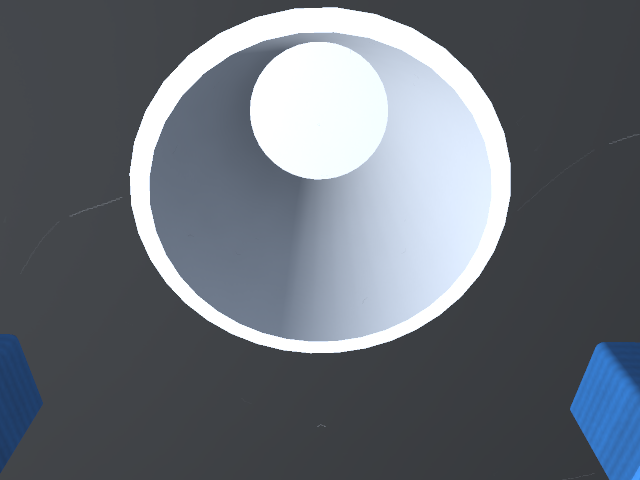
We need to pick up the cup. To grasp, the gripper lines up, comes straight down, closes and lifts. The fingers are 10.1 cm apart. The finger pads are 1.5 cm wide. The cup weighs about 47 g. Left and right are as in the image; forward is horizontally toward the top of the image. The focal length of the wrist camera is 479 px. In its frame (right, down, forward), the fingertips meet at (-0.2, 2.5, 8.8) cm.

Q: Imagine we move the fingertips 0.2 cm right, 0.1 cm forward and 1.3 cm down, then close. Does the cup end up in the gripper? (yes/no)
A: no

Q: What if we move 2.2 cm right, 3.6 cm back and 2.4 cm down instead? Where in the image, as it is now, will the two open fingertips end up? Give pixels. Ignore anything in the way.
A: (204, 402) and (583, 406)

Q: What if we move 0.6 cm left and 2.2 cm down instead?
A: (58, 296) and (509, 303)

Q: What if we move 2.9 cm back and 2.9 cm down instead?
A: (121, 368) and (500, 372)

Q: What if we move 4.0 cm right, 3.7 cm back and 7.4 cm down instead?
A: (283, 290) and (565, 295)

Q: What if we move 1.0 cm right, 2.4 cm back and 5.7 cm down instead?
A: (183, 292) and (506, 296)

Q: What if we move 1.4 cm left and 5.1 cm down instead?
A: (77, 232) and (443, 238)

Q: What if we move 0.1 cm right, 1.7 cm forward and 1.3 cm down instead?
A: (45, 251) and (579, 260)
